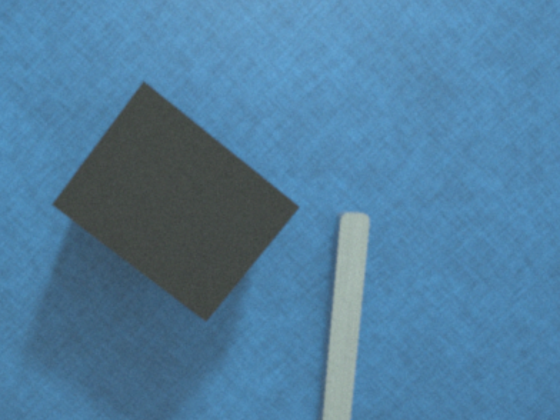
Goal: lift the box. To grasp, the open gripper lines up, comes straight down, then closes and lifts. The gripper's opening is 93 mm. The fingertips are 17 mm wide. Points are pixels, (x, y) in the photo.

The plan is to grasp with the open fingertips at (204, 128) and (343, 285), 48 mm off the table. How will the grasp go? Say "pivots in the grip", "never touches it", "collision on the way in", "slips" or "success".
collision on the way in
